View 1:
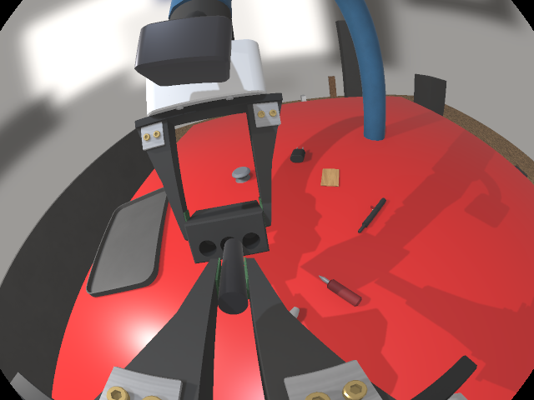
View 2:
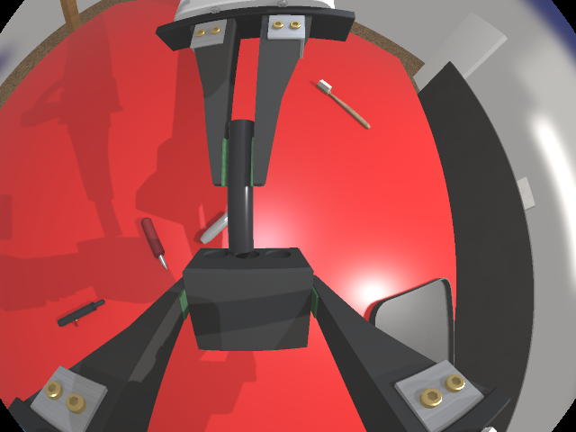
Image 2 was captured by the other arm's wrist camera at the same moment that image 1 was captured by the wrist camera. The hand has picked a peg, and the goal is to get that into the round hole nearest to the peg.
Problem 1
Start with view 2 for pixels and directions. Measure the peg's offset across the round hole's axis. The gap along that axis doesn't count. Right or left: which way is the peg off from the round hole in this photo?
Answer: It's off to the left.
